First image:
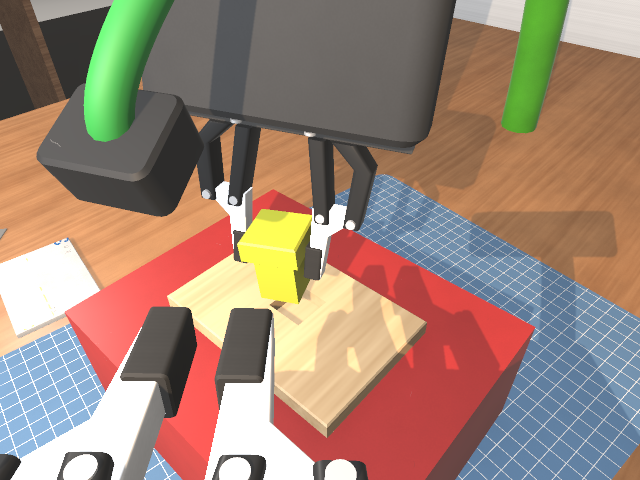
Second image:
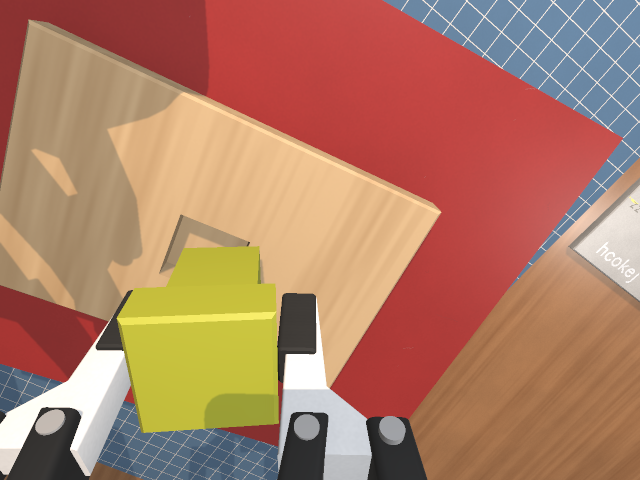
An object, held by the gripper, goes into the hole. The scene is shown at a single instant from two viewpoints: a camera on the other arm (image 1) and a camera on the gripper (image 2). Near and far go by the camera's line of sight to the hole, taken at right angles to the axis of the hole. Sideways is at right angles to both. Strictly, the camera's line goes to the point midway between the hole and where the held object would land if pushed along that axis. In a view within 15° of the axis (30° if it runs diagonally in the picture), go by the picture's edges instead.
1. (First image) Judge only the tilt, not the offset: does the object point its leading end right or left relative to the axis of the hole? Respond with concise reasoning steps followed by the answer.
Leading end at (286, 287)
30 mm back along its center line: (280, 245)
If it were straight, that would be at (283, 246)
The difference has a component of 3.3 px left
At about 1.92 px/mm, that's 3.3 / 1.92 = 1.7 mm
Its back end leans asin(1.7 / 30) = 3° that way, so its leading end points right
So: Right
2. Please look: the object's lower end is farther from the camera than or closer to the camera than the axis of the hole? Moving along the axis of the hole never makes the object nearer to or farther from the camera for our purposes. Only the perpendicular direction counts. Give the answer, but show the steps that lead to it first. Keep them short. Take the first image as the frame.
The first image: leading end at (286, 287), hole at (297, 303)
The second image: leading end at (224, 279), hole at (203, 258)
Let g be the gap along the axis, d the offset away from the first image's camera, and s the offset to the right in the first image
s ≈ -5.4 mm
In the first image it looks 9.5 mm out along the axis: 0.68 g + 0.73 d + 0.01 s = 9.5
In the second image it looks 8.2 mm across the axis (right is positive): 0.77 d - 0.64 s = 8.2
Solving: g = 7.4 mm, d = 6.2 mm
So: Farther
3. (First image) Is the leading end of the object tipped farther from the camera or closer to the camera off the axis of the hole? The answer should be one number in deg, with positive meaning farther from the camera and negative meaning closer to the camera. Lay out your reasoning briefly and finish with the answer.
Leading end at (286, 287)
30 mm back along its center line: (280, 245)
If it were straight, that would be at (283, 246)
The difference has a component of 0.9 px farther from the camera
At about 1.24 px/mm, that's 0.9 / 1.24 = 0.7 mm
Its back end leans asin(0.7 / 30) = 1° that way, so its leading end points closer to the camera
So: -1
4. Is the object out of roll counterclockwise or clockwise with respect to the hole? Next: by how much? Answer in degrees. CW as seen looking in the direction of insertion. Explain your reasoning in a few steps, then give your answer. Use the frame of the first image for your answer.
Across its leading end, its midline runs from (268, 284) to (305, 290)
Matched to the hole, that would run from (273, 278) to (300, 295)
So it's rolled about 24° counterclockwise
So: Counterclockwise, 24°
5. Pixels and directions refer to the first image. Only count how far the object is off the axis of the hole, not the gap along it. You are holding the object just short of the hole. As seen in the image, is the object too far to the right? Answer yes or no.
No
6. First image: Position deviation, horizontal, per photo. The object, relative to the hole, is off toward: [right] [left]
Left
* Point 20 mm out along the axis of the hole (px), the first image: (296, 277)
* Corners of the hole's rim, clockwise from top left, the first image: (269, 304), (297, 283), (326, 302), (298, 325)
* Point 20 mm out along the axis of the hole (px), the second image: (188, 291)
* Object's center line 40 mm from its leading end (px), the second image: (205, 373)
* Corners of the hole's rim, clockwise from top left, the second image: (180, 214), (250, 242), (225, 298), (158, 274)
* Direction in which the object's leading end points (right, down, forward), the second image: [-0.09, -0.40, 0.91]
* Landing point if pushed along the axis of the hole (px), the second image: (228, 268)
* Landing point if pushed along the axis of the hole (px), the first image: (287, 296)
